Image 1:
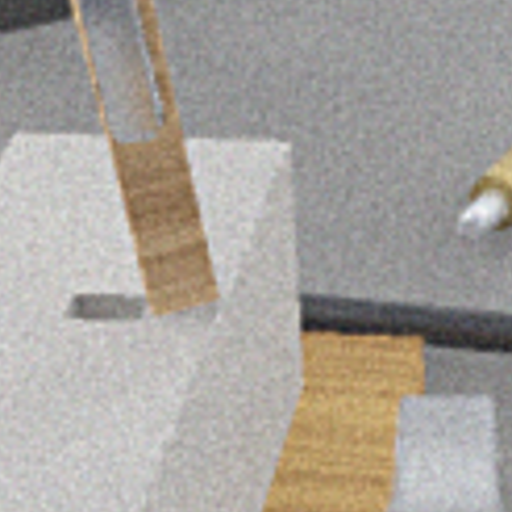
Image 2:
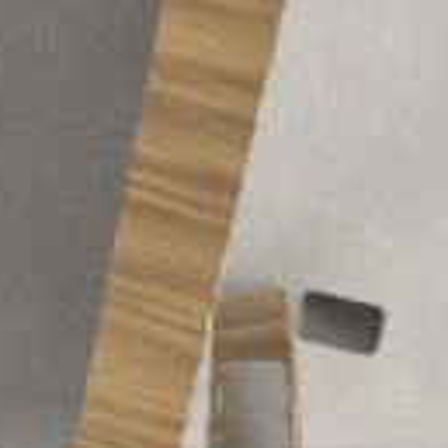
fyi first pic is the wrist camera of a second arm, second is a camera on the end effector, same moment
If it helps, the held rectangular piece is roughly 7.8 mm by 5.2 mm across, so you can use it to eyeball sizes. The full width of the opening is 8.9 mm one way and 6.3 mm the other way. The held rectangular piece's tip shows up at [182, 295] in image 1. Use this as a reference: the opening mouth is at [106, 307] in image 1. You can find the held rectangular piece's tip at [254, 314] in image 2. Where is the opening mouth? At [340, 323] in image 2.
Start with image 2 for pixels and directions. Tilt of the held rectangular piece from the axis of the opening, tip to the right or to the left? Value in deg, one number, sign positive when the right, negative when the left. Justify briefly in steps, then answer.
Tip at [254, 314]
10 mm back along its center line: [254, 356]
If it were straight, that would be at [242, 370]
The difference has a component of 10.0 px to the right
At about 10.25 px/mm, that's 10.0 / 10.25 = 1.0 mm
Its tail end leans asin(1.0 / 10) = 6° that way, so its tip points to the left
=> -6
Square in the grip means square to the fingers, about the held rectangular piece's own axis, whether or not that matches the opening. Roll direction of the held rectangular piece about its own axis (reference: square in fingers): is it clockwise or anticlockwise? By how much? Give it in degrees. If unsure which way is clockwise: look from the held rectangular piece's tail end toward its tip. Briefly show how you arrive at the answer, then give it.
Across its tip, its midline runs from [217, 321] to [291, 308]
Square in the fingers, that would run from [216, 314] to [292, 314]
So it's rolled about 11° anticlockwise
=> anticlockwise, 11°
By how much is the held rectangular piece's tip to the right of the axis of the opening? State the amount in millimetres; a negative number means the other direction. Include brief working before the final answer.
Tip at [254, 314], opening at [340, 323]
Gap along the axis ≈ 1.7 mm
Pushed straight in, it lands at [256, 305]
Its miss has a component of 85.5 px to the left
Scale that way ≈ 9.67 px/mm
Offset = 85.5 / 9.67 = 8.8 mm
=> -8.8
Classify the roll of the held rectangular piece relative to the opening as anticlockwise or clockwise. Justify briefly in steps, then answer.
Across its tip, its midline runs from [217, 321] to [291, 308]
Matched to the opening, that would run from [217, 307] to [291, 322]
So it's rolled about 23° anticlockwise
=> anticlockwise
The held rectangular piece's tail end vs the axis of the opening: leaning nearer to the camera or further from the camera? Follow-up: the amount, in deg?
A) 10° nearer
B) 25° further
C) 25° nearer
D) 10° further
A
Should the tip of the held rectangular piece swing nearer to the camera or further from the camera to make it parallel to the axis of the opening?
nearer
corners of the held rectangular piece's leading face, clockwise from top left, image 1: [144, 292], [210, 273], [221, 299], [153, 318]
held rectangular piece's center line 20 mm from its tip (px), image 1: [147, 147]
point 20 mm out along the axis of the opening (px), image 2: [323, 440]
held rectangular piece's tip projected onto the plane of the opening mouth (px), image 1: [183, 309]
